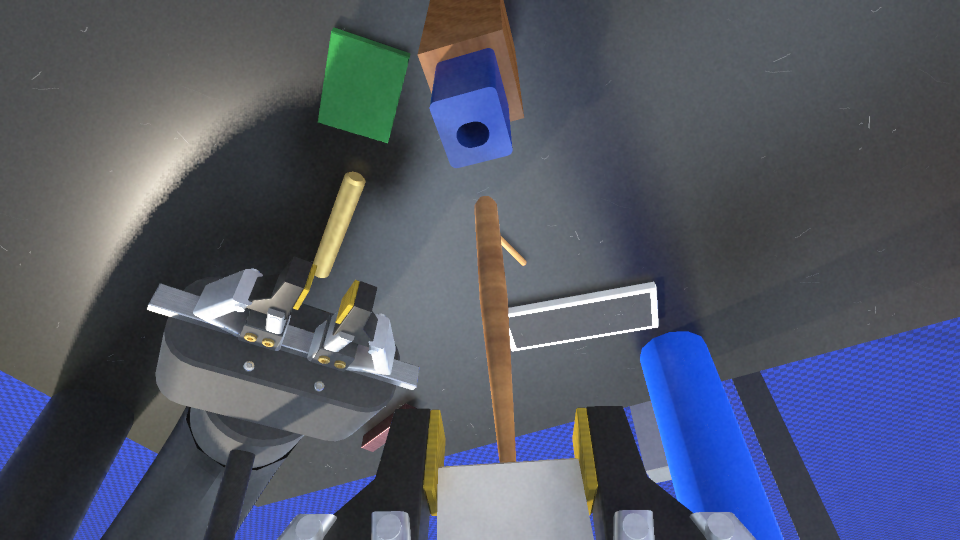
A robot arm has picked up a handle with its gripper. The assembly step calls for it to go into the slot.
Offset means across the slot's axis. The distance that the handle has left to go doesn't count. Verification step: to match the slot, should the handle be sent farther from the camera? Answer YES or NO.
NO
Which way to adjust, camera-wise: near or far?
Near.
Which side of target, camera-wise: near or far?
Far.
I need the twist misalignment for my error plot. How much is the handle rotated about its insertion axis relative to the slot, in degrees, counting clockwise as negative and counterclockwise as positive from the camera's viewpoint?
-13°
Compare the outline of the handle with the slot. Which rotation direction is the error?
Clockwise
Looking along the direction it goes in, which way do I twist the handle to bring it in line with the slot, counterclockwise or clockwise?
Twist it 13° counterclockwise.
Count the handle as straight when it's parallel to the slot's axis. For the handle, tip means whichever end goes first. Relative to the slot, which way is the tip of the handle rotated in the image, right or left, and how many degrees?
Left, 2 degrees
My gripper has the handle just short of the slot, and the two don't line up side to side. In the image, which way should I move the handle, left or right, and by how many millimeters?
Left, 4.4 mm
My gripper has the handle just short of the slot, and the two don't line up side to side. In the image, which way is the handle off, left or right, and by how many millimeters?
Right, 4.4 mm
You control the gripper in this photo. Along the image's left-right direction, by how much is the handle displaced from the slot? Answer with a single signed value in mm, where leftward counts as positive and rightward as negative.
-4.4 mm
